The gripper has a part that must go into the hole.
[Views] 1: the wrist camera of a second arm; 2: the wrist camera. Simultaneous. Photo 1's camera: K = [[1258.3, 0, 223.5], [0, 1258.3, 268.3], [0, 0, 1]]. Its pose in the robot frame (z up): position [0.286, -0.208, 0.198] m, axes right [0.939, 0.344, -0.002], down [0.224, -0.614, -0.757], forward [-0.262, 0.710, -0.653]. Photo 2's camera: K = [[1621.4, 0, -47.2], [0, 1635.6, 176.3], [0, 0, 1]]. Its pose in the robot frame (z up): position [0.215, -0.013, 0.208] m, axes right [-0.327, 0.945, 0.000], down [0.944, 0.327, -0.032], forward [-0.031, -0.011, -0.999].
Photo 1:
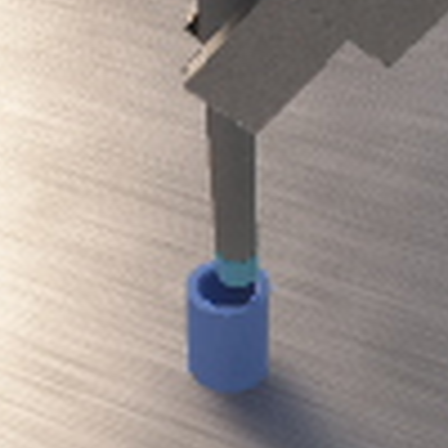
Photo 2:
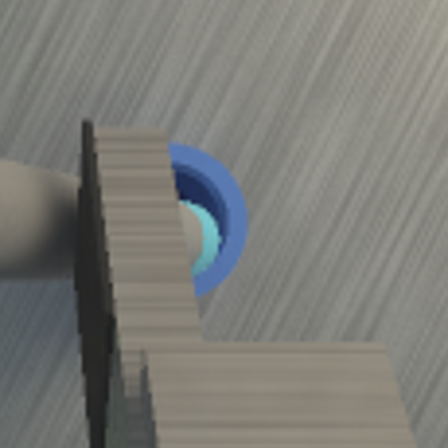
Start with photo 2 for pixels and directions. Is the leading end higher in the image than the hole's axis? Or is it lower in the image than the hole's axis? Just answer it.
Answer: Lower

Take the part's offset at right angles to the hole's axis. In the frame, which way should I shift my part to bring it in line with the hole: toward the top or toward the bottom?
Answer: top

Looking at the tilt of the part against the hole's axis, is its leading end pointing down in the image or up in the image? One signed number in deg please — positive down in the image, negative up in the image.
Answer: 1

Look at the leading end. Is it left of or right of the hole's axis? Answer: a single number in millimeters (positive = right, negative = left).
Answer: 1

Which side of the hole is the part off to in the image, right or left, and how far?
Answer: Right, 1 mm

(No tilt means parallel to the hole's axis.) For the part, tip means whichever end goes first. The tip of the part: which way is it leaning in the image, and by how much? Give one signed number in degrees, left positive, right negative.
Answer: -18°

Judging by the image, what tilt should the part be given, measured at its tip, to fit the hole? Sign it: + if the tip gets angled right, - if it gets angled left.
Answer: -18°
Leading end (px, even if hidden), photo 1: (237, 271)
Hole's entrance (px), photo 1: (227, 286)
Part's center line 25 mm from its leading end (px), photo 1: (234, 217)
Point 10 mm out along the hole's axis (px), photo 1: (227, 255)
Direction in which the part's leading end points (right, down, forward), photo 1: [0.03, 0.51, 0.86]
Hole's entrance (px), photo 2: (169, 222)
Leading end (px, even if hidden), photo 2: (182, 240)
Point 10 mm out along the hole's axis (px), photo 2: (179, 222)
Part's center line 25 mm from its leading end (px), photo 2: (144, 236)
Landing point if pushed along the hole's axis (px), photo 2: (178, 240)
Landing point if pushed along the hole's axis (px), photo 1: (237, 282)
